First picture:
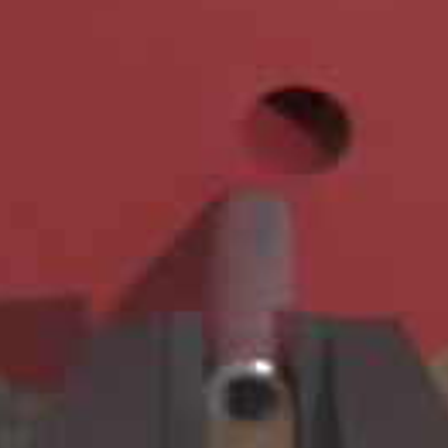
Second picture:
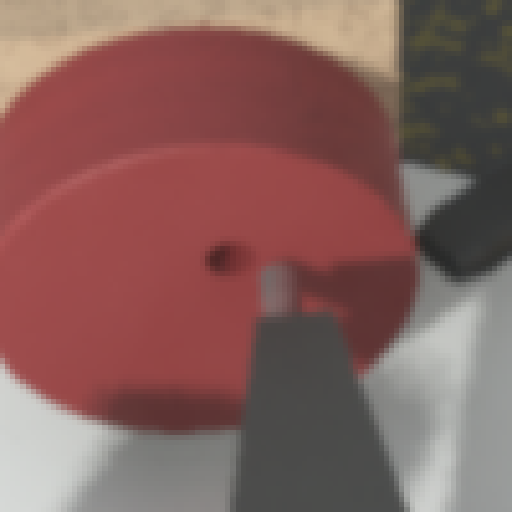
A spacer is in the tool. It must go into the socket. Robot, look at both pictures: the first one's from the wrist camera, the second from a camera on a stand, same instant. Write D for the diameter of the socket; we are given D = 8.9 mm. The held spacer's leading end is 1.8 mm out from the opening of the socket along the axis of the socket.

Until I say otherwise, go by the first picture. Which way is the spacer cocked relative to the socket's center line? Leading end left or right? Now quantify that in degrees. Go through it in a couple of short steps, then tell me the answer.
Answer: Leading end at (251, 223)
20 mm back along its center line: (247, 393)
If it were straight, that would be at (247, 393)
The difference has a component of 0.0 px left
At about 13.9 px/mm, that's 0.0 / 13.9 = 0.0 mm
Its rear end leans asin(0.0 / 20) = 0° that way
So: 0 degrees
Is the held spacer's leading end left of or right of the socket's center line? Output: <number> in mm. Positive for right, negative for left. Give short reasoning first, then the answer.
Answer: Leading end at (251, 223), socket at (296, 132)
Gap along the axis ≈ 1.8 mm
Pushed straight in, it lands at (252, 210)
Its miss has a component of 43.9 px left
Scale that way ≈ 12.25 px/mm
Offset = 43.9 / 12.25 = 3.6 mm
So: -3.6
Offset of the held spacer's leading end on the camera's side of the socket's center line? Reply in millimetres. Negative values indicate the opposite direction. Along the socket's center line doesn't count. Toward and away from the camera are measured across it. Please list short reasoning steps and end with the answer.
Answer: The first picture: leading end at (251, 223), socket at (296, 132)
The second picture: leading end at (278, 276), socket at (231, 259)
Let g be the gap along the axis, d the offset away from the first picture's camera, and s the offset to the right in the first picture
s ≈ -3.6 mm
In the first picture it looks 7.4 mm out along the axis: 0.56 g + 0.83 d + 0.02 s = 7.4
In the second picture it looks 3.8 mm out along the axis: 0.76 g + 0.01 d - 0.65 s = 3.8
Solving: g = 1.8 mm, d = 7.8 mm
So: -7.8
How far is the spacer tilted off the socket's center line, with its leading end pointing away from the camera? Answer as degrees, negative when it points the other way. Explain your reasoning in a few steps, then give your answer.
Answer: If it were straight, the spacer would be seen about 38° from end-on
It's seen about 38° from end-on
Its rear end leans 38 - 38 = 0°
So: 0
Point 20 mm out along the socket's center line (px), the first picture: (298, 295)
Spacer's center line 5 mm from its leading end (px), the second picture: (281, 299)
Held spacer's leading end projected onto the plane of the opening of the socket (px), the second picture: (277, 268)
